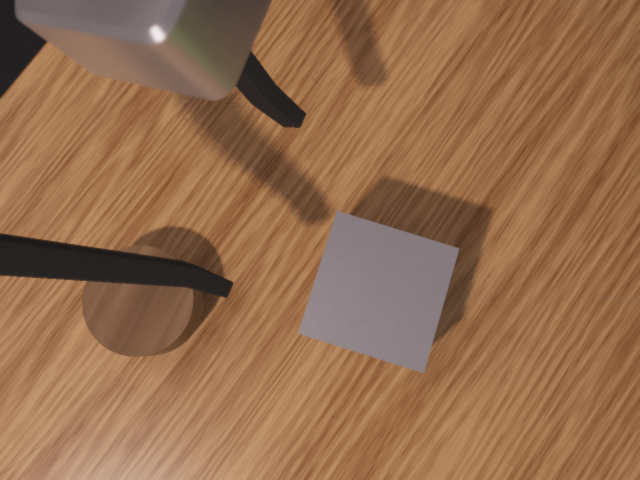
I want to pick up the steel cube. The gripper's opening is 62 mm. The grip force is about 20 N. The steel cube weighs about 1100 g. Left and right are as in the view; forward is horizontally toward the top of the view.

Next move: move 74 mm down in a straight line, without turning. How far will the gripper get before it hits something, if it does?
About 65 mm
